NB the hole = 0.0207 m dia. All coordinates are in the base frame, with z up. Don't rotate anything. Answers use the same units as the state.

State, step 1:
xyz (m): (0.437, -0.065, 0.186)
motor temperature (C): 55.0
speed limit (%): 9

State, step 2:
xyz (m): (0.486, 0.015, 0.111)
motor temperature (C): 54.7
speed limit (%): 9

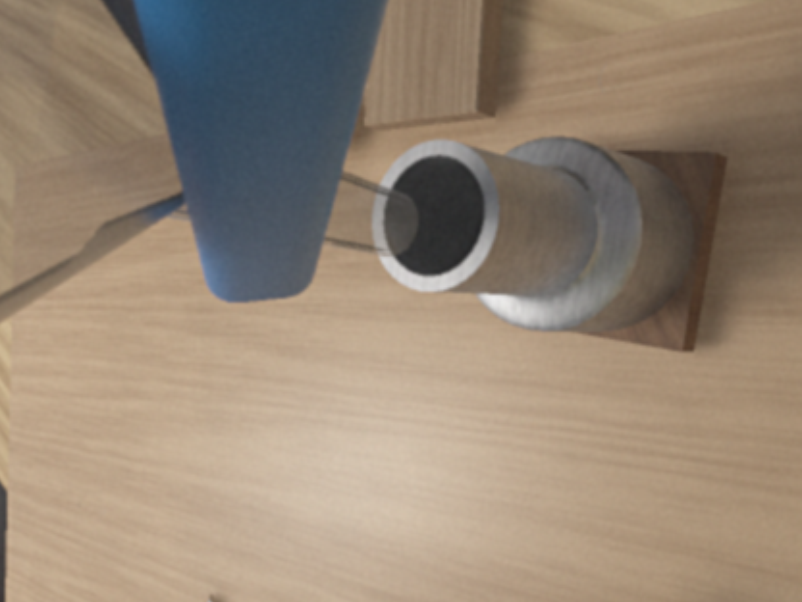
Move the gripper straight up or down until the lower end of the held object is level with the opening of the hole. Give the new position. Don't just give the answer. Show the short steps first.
Now at (0.486, 0.015, 0.111)
Move by (0.000, 0.000, -0.006)
x: 0.486 + 0.000 = 0.486
y: 0.015 + 0.000 = 0.015
z: 0.111 - 0.006 = 0.105
=> (0.486, 0.015, 0.105)
